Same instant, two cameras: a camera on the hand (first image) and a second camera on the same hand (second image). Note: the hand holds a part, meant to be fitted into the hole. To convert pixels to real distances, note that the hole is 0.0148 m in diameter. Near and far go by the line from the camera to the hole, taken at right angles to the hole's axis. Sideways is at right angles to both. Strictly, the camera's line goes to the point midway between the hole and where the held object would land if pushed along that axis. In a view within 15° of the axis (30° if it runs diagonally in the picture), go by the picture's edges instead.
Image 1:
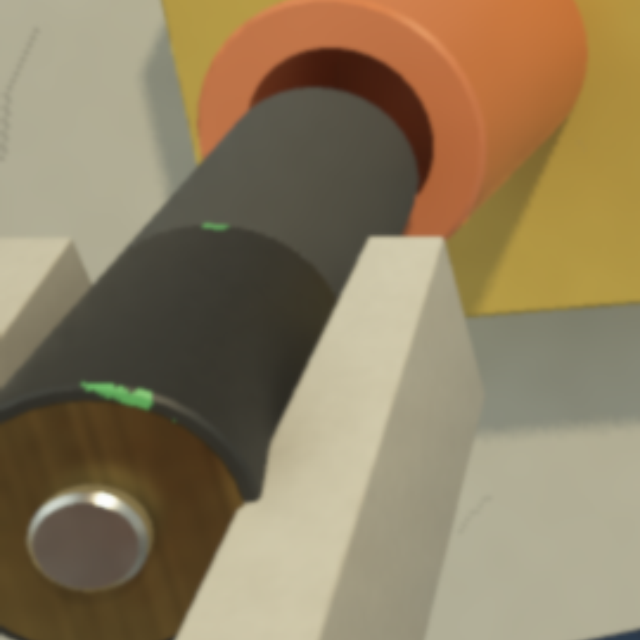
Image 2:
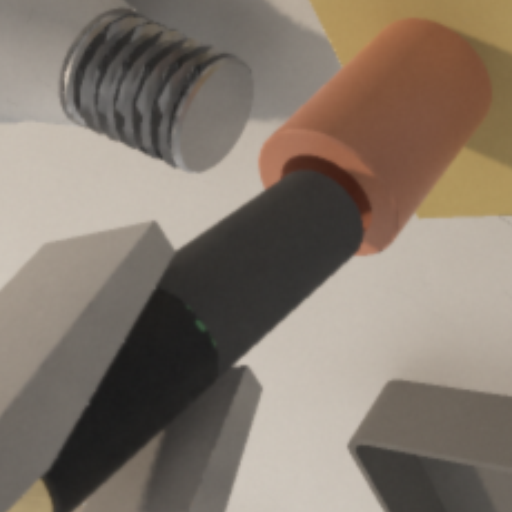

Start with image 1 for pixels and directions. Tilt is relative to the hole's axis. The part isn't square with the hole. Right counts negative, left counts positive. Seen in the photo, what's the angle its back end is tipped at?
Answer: -11°

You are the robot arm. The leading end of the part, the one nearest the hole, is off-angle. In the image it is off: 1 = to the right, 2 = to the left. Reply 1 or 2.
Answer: 2

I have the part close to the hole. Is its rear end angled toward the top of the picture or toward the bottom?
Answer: Bottom

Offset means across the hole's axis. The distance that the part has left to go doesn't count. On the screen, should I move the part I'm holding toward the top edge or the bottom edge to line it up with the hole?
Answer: top

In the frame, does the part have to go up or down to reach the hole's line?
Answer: It has to go up in the frame.

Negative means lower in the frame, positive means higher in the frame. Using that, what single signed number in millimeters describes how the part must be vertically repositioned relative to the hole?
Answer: +1.8 mm
